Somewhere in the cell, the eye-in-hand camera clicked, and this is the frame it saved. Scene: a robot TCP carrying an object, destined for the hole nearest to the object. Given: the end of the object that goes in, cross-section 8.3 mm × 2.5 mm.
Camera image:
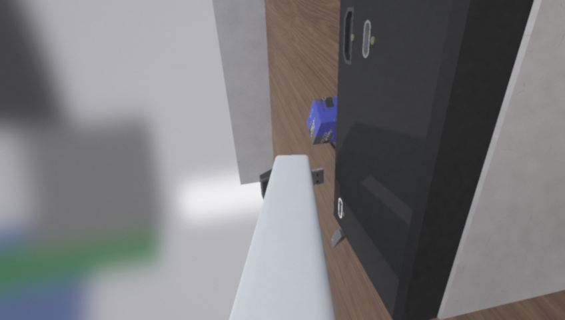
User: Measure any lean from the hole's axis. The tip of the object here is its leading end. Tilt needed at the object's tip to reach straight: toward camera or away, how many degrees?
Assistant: Toward, 5°

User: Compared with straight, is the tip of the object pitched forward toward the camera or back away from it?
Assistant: The tip is pitched back away from the camera.

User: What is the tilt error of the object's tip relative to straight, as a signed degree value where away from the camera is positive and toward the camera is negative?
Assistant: +5°

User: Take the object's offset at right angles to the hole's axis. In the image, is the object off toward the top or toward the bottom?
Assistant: Top

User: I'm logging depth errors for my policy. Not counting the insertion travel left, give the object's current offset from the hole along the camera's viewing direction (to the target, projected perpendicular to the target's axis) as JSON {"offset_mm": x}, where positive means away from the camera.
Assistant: {"offset_mm": 5}

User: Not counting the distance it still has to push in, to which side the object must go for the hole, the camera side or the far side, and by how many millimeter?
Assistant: To the camera side, 5 mm.

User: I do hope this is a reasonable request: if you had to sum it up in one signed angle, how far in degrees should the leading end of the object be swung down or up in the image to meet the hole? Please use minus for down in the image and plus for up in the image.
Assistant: -3°

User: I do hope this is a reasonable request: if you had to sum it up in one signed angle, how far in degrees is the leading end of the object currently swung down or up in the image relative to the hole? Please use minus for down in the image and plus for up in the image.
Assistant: +3°

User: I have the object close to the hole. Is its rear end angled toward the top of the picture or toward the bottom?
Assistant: Bottom
